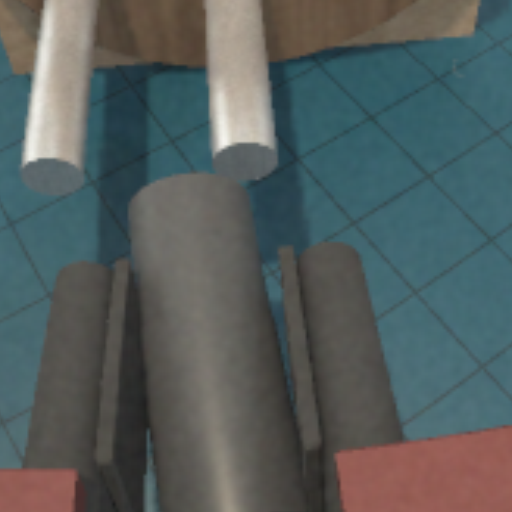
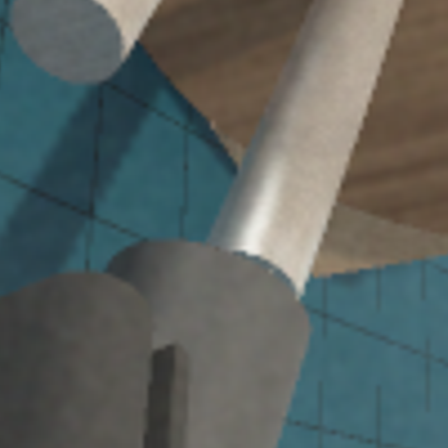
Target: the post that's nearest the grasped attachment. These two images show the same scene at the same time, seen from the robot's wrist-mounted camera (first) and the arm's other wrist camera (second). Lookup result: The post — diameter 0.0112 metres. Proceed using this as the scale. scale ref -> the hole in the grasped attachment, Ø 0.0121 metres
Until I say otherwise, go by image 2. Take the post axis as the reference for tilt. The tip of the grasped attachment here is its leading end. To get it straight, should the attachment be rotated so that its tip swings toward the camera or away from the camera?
Away from the camera

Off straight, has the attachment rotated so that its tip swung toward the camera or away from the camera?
Toward the camera

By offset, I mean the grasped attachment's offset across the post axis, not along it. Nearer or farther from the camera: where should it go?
farther

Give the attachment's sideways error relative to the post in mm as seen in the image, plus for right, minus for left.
-2.8 mm
